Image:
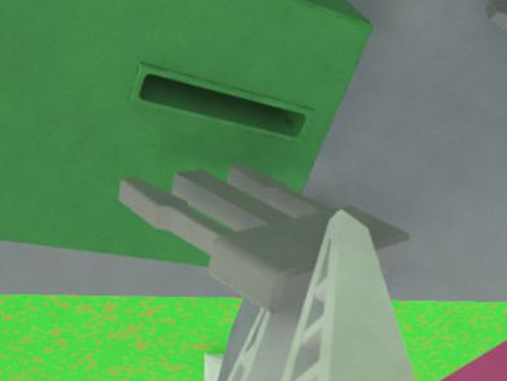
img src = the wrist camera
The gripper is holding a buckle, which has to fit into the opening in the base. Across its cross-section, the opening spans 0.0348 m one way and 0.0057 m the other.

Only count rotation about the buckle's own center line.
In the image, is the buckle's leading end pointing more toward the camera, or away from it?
away

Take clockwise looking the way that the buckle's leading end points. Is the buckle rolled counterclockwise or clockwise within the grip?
counterclockwise
